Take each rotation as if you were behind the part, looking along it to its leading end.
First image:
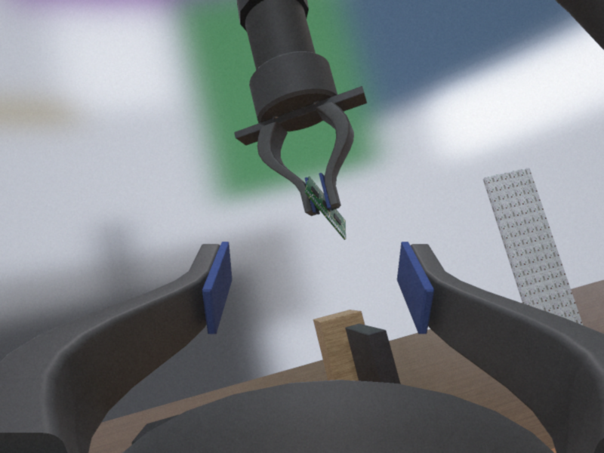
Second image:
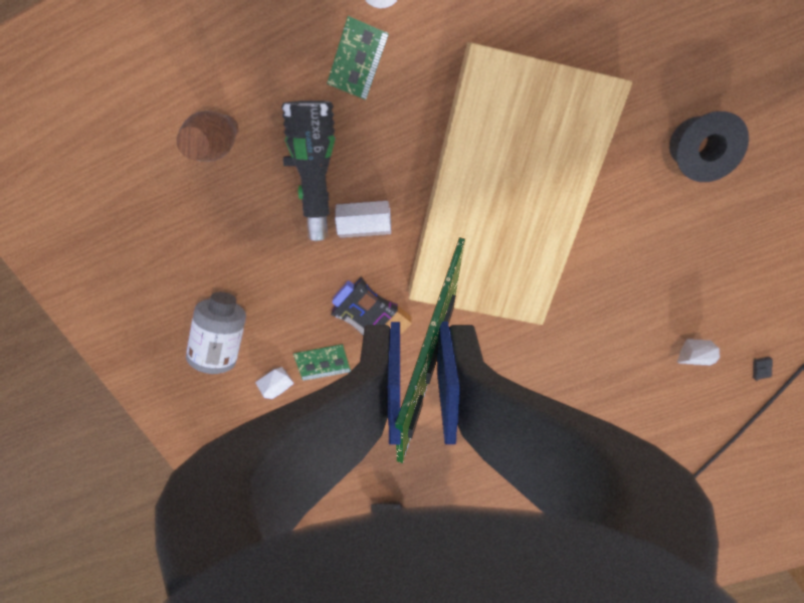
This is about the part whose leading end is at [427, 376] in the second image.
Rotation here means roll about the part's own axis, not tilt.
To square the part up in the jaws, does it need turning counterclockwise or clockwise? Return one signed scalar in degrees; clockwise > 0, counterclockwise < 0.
-18
